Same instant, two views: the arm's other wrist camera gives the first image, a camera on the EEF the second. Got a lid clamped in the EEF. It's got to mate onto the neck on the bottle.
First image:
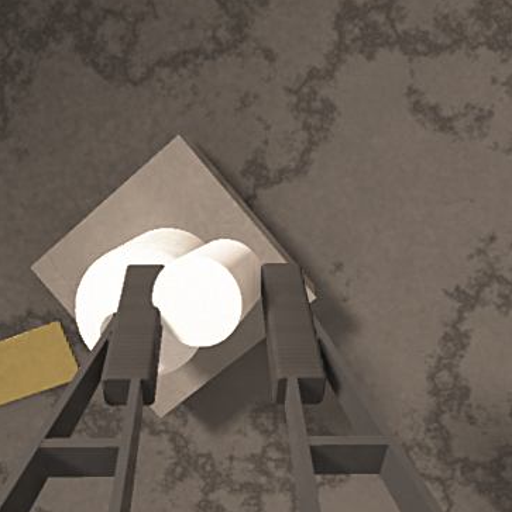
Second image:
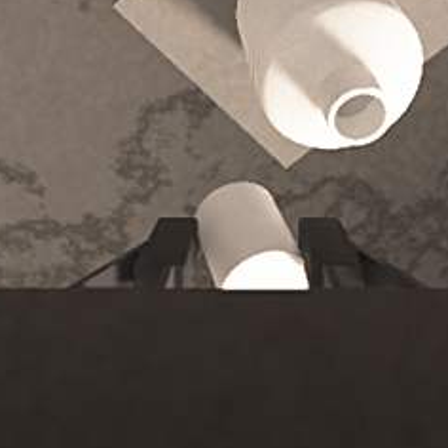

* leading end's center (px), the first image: (226, 277)
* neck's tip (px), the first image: (121, 333)
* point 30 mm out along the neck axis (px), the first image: (83, 373)
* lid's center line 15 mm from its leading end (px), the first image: (210, 290)
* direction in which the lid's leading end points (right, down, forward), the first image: [0.27, -0.13, 0.95]
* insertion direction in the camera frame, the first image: [0.12, -0.14, 0.98]
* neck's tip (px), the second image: (360, 117)
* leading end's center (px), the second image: (234, 215)
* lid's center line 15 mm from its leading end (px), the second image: (252, 255)
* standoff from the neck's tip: 9.2 mm
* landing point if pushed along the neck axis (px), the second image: (230, 193)
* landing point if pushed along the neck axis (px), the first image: (230, 270)
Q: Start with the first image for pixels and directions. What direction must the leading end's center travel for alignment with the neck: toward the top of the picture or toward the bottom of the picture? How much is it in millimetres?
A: down, 20.0 mm
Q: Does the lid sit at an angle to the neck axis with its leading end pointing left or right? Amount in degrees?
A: right, 9°
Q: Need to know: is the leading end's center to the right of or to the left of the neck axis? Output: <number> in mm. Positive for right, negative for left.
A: +32.4
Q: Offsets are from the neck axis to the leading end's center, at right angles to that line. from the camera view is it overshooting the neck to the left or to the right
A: to the right
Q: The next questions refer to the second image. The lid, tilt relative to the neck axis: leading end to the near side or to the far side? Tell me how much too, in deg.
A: near side, 3°
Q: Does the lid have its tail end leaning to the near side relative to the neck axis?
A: no
